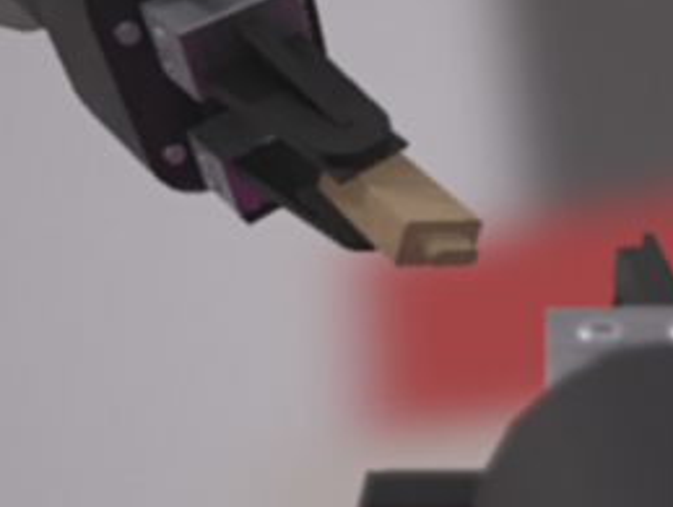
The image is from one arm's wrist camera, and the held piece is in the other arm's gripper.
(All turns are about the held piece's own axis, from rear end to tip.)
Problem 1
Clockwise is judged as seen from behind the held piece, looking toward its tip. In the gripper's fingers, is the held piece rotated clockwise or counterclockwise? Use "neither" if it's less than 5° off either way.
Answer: counterclockwise
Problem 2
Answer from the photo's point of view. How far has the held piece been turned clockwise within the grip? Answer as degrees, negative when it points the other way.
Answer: +27.8
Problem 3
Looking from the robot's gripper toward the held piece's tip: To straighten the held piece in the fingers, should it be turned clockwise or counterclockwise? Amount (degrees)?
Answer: clockwise, 27.8°
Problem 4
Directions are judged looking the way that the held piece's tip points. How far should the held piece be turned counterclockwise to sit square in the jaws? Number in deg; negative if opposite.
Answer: -27.8
